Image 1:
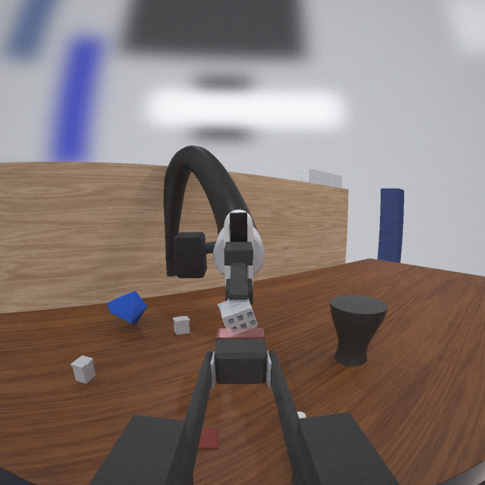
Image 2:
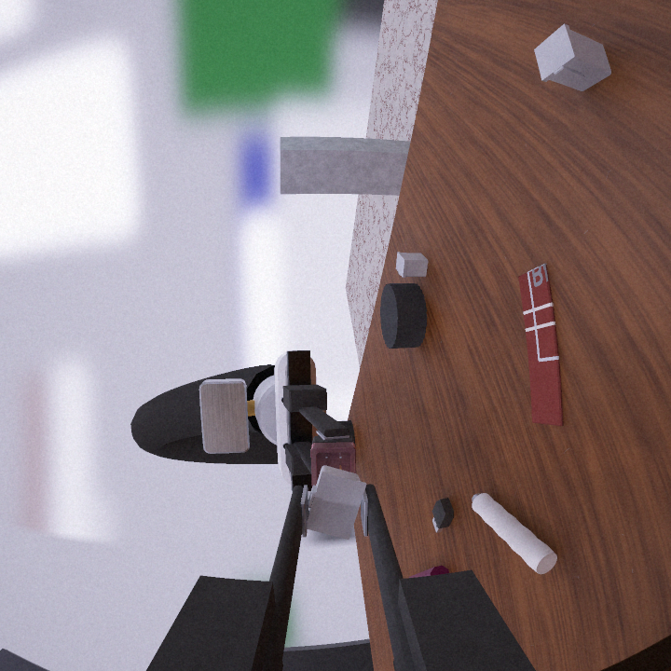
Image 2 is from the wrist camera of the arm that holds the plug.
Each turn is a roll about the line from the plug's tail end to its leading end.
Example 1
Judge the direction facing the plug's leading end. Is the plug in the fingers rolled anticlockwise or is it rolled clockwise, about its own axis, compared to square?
Anticlockwise

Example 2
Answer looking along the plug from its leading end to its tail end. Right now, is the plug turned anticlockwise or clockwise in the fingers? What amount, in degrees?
Anticlockwise, 17.4°

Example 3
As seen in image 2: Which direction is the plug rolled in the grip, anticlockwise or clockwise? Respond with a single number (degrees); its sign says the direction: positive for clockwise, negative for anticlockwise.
17.4

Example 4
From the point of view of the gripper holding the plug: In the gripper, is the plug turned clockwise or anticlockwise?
Clockwise
